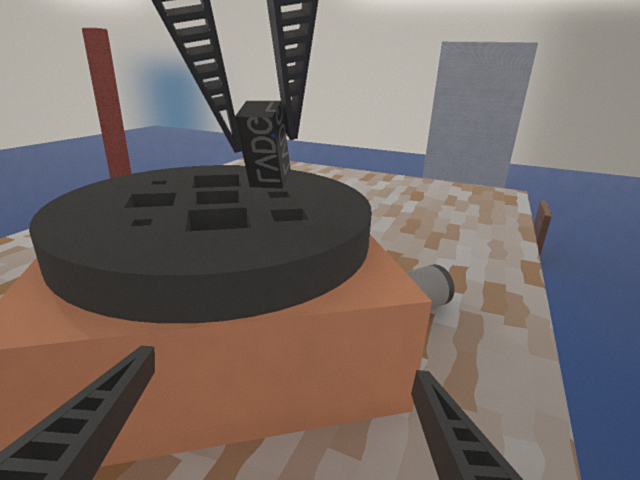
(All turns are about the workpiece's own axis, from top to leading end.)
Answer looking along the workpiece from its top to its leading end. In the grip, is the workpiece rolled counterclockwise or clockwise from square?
clockwise
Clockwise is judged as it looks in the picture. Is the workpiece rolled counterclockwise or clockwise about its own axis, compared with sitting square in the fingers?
clockwise
